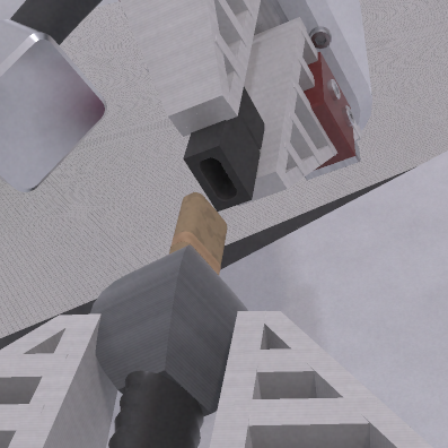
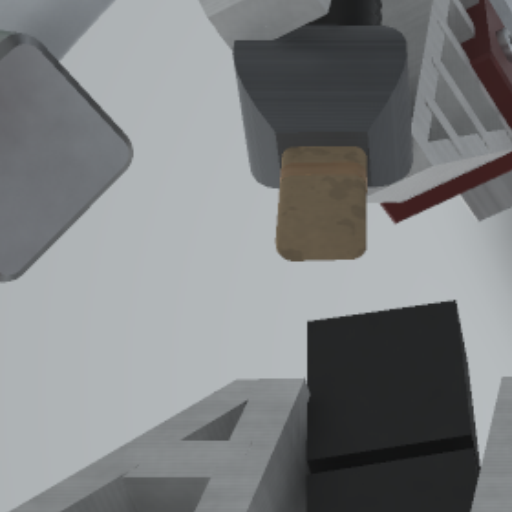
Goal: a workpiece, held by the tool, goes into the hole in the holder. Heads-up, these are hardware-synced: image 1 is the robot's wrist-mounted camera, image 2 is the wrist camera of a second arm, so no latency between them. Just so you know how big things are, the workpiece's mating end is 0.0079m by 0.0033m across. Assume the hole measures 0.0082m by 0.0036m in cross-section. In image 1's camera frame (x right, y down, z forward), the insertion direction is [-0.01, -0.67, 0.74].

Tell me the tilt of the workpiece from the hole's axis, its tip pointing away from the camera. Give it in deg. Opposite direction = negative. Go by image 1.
-1.1
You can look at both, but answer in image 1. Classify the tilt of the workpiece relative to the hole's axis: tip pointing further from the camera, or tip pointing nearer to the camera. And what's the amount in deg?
nearer, 1.1°
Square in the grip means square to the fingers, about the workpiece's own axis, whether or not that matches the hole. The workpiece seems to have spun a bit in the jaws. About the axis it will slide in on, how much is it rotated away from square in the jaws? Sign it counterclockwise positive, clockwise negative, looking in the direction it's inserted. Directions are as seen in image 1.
28.0°
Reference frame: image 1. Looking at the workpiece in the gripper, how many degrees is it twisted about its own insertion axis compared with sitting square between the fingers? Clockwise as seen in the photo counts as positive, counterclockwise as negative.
-28.0°
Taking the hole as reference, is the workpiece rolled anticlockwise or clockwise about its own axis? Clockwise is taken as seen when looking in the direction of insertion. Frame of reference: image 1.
anticlockwise
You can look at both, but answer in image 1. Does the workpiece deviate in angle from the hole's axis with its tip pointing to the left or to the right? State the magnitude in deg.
left, 1.1°
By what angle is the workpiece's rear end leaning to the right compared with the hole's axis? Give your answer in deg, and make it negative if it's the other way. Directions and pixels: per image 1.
1.1
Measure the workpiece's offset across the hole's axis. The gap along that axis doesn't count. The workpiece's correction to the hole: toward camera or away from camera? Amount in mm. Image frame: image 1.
Away from camera, 7 mm.
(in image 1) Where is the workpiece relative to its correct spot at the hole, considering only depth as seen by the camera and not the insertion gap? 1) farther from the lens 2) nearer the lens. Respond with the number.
2
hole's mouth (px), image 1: (218, 179)
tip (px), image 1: (205, 213)
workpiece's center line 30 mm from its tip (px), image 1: (171, 371)
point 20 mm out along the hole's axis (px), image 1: (200, 255)
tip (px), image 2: (321, 246)
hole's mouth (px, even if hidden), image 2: (389, 342)
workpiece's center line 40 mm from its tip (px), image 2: (330, 28)
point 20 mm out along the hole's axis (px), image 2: (380, 195)
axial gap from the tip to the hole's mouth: 19 mm
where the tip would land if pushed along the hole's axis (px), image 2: (322, 393)
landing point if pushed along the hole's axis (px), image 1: (223, 141)
